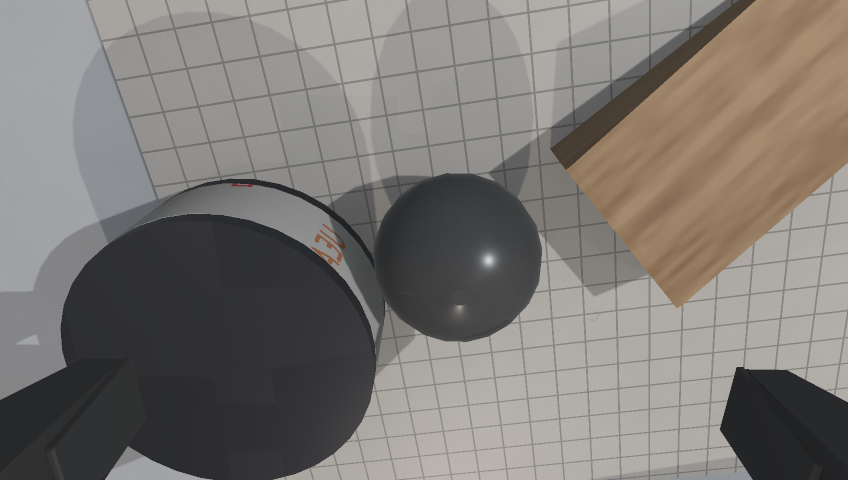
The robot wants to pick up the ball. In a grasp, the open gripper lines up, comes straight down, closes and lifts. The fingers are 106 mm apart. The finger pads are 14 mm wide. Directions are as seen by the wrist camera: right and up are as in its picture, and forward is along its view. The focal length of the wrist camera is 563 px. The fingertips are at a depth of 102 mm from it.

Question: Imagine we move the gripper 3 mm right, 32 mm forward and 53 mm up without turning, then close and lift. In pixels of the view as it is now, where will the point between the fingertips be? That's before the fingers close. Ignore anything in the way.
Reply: (442, 134)

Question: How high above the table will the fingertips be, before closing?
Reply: 29 mm

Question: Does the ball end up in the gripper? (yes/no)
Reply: no

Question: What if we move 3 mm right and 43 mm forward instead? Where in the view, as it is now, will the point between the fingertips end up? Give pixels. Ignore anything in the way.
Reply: (439, 348)
